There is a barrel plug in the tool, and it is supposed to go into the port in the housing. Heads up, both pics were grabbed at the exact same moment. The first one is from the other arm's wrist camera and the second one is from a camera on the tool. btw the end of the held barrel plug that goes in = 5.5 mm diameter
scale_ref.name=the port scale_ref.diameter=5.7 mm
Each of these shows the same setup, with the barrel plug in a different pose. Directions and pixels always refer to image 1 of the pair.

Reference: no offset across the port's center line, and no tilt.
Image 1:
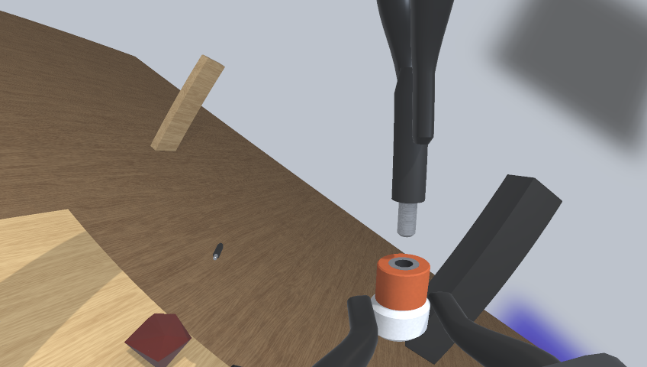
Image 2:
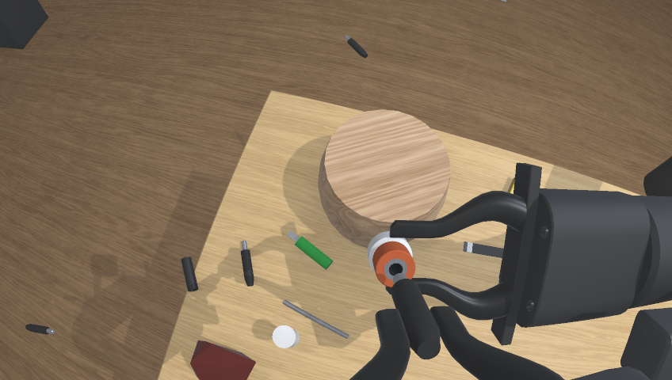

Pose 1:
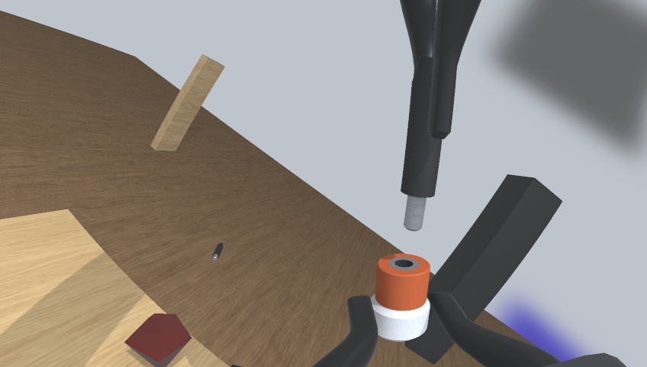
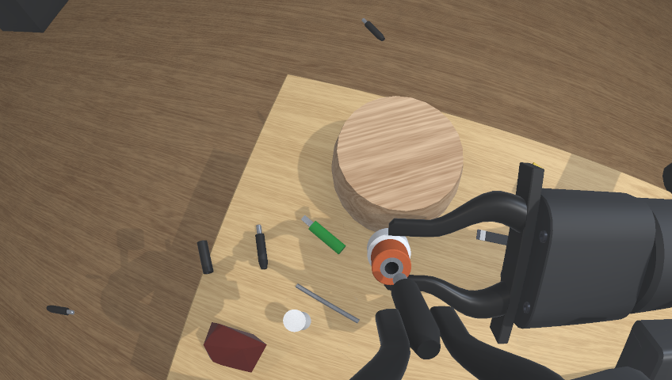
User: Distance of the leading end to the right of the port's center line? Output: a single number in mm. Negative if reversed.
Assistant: 2
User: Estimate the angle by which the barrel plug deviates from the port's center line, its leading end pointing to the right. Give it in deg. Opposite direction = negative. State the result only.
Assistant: -4
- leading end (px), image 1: (412, 228)
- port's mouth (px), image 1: (403, 263)
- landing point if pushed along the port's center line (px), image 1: (409, 266)

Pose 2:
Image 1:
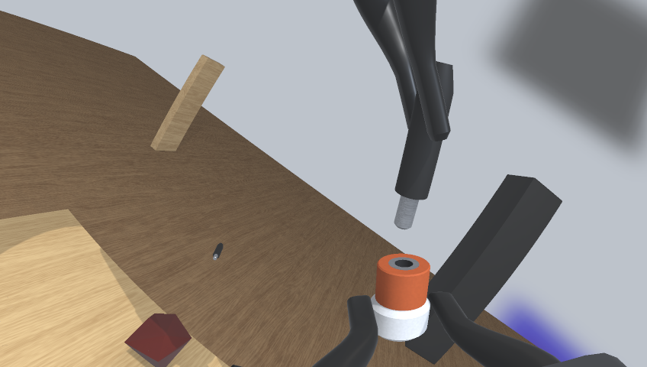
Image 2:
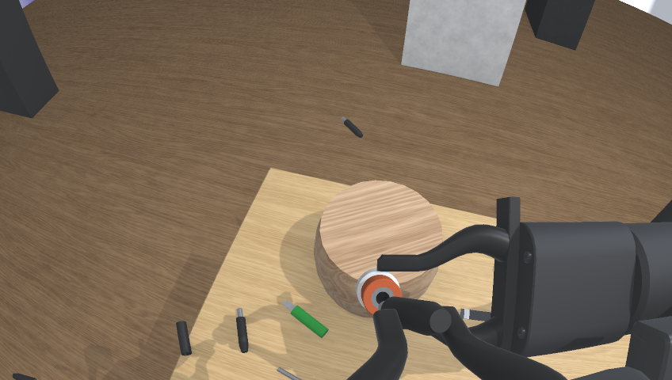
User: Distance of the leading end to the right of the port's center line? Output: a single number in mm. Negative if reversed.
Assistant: -1
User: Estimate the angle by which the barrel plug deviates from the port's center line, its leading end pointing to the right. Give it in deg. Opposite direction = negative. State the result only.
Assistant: -11
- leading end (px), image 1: (402, 226)
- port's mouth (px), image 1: (403, 263)
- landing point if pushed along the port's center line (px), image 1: (399, 262)
